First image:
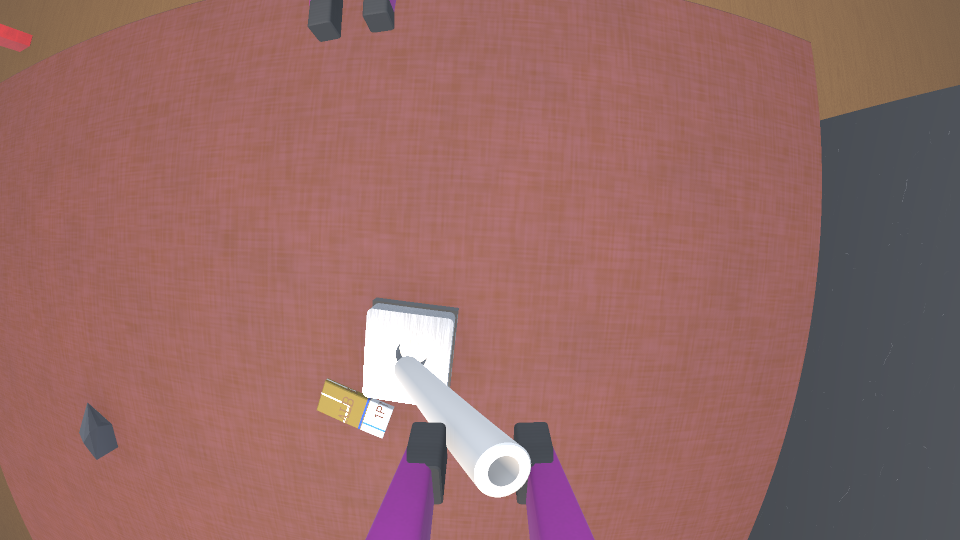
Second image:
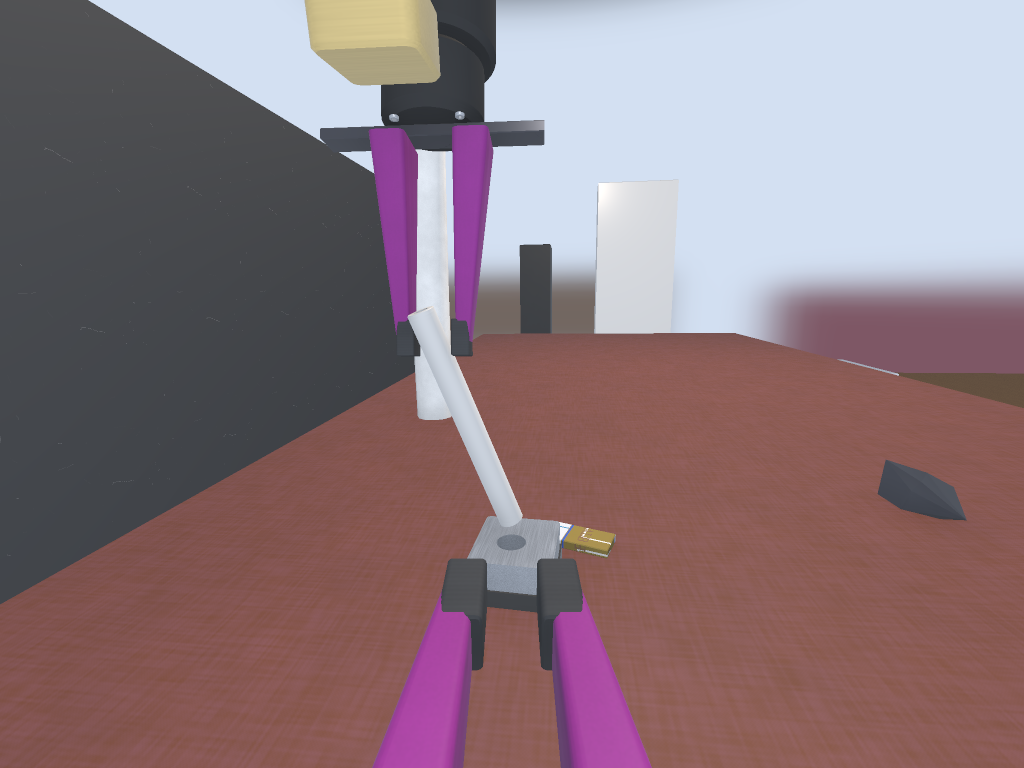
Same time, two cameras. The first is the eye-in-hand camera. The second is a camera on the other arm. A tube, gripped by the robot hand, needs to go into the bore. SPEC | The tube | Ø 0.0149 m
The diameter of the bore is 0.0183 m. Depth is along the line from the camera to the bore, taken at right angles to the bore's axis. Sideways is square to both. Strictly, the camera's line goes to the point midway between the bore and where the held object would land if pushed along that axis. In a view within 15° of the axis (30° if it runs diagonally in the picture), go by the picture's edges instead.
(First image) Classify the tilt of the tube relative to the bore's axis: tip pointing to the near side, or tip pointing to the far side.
far side

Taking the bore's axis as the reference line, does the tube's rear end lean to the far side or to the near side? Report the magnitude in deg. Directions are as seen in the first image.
17° to the near side

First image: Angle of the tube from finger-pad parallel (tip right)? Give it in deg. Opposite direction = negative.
-19

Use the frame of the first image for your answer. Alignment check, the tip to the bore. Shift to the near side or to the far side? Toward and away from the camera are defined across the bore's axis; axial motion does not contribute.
near side

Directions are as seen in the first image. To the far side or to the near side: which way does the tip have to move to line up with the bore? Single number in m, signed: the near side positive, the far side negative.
0.0035

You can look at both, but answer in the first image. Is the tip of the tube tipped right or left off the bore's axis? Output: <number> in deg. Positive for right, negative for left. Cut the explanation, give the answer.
-13

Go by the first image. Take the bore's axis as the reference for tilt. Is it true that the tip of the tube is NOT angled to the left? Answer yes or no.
no
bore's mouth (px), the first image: [411, 355]
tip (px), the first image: [407, 369]
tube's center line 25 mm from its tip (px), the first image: [416, 378]
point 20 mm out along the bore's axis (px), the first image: [405, 366]
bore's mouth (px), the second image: [511, 542]
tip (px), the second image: [511, 518]
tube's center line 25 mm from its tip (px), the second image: [496, 486]
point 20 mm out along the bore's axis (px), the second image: [510, 512]
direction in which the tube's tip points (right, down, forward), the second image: [0.35, 0.89, 0.31]
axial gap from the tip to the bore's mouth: 0.0135 m
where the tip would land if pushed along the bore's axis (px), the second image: [511, 538]
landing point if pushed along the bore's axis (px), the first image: [411, 361]
